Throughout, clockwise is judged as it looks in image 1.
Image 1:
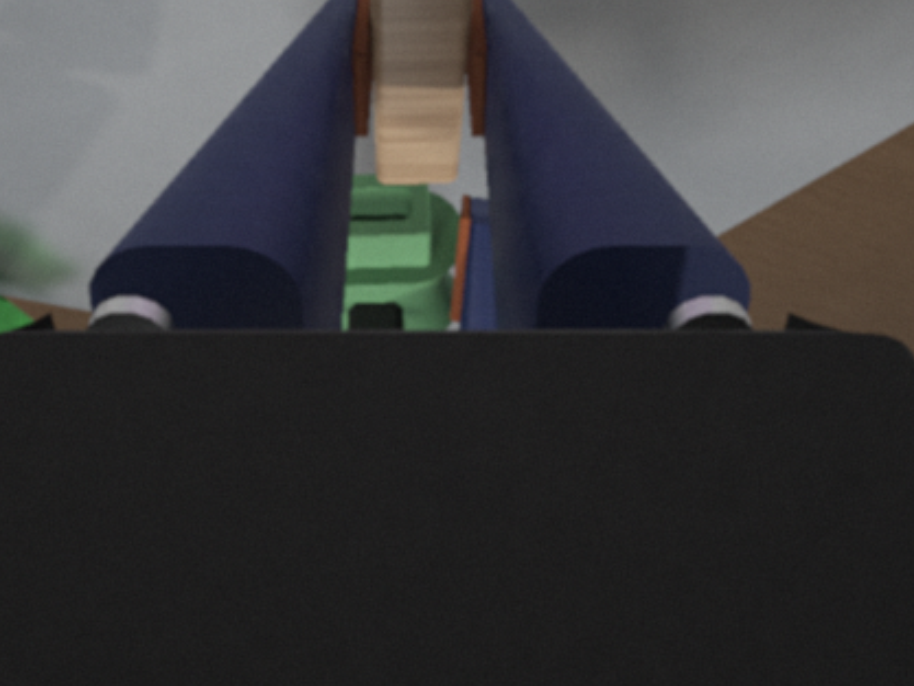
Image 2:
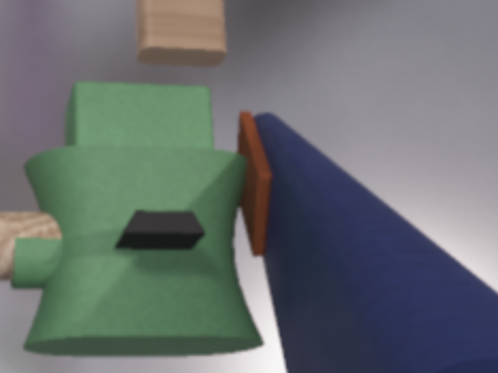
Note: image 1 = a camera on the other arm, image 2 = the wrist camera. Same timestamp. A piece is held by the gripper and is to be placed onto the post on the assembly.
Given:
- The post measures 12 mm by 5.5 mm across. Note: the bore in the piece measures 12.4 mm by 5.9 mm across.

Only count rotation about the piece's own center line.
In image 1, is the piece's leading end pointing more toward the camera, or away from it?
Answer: Toward
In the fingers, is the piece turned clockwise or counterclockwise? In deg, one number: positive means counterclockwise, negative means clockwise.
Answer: +9
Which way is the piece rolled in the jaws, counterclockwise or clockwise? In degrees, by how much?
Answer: 9 degrees counterclockwise
